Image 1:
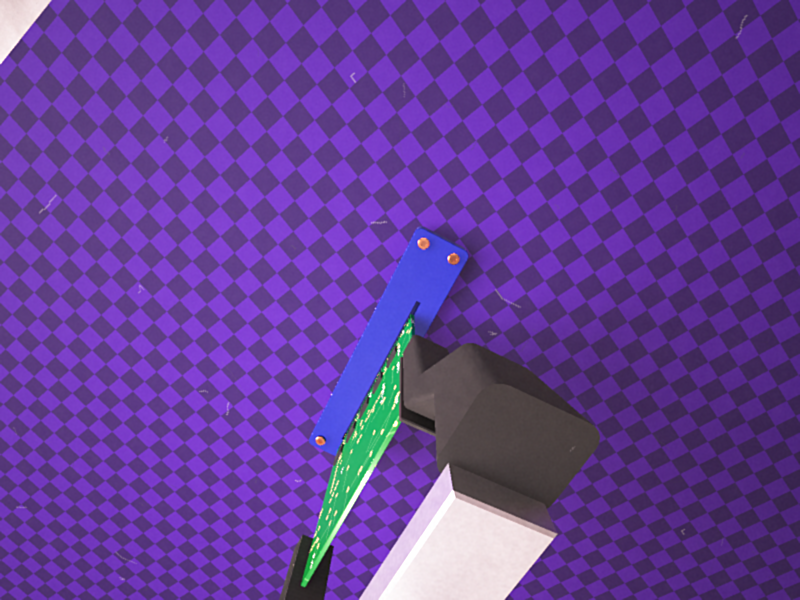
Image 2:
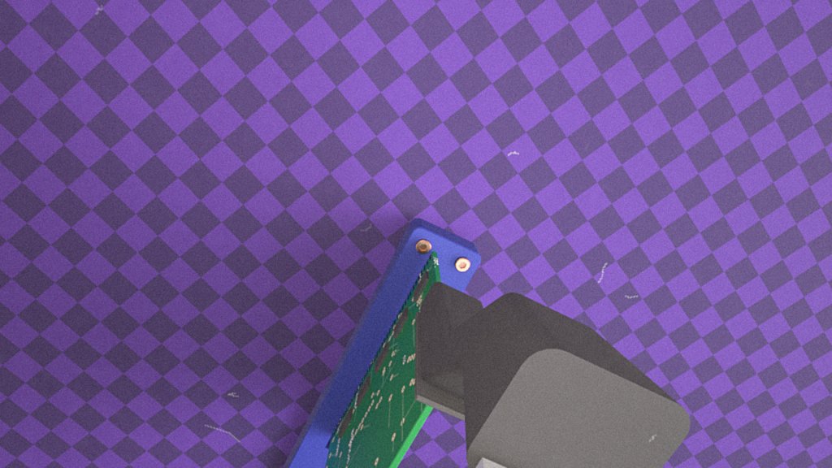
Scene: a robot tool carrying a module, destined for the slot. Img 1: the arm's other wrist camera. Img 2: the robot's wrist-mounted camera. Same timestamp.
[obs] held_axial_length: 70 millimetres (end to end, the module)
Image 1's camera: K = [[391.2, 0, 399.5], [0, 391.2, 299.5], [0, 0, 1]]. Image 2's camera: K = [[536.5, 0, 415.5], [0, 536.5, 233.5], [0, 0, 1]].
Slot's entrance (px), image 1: (378, 375)
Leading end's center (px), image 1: (373, 386)
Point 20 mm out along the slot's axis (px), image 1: (373, 396)
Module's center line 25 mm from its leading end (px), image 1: (368, 415)
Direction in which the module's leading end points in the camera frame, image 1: [0.02, -0.28, 0.96]
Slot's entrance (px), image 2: (374, 362)
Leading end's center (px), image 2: (381, 349)
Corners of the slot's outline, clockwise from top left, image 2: (422, 267), (428, 269), (331, 447), (326, 445)
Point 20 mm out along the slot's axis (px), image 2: (373, 397)
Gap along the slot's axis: 1 mm
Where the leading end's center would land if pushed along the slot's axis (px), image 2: (381, 348)
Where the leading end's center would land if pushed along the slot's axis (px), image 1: (373, 385)
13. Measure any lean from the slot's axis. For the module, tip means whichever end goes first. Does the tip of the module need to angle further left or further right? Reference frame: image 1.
Further right
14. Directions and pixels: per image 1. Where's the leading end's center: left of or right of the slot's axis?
Left
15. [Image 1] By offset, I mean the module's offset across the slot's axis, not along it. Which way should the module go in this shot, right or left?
It should go right.
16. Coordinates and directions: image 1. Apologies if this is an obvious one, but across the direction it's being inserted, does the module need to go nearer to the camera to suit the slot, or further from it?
nearer
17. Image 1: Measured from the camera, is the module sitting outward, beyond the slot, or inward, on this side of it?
Outward
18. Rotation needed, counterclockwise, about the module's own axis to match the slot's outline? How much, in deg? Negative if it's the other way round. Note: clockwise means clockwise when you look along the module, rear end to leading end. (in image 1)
0
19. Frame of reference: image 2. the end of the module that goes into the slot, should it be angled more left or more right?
left
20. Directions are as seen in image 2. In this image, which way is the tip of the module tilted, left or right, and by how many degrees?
Right, 3 degrees
